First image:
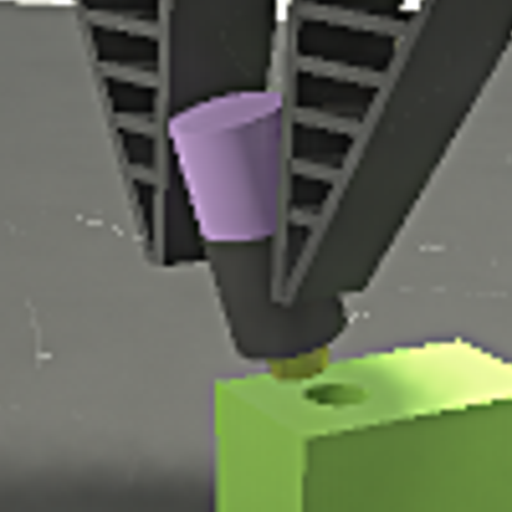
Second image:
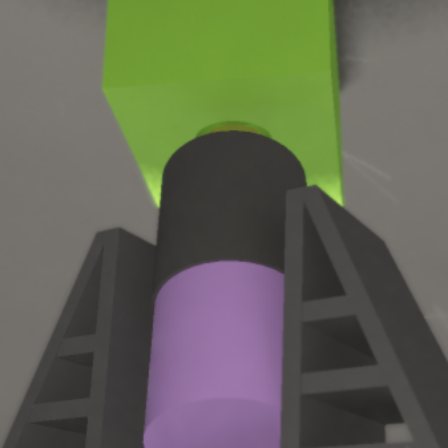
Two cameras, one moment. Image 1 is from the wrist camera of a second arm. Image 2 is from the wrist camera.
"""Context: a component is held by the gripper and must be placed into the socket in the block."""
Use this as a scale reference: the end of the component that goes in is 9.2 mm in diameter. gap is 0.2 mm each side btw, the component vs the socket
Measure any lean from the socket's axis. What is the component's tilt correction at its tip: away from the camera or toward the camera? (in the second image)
The tip needs 17° toward the camera.

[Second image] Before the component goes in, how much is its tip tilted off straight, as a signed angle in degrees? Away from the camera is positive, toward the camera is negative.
+17°

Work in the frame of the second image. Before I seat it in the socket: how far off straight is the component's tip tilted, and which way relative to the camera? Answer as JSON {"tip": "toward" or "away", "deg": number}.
{"tip": "away", "deg": 17}

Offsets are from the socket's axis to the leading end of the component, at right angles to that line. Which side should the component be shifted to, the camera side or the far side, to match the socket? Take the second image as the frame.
The far side, 5.7 mm.
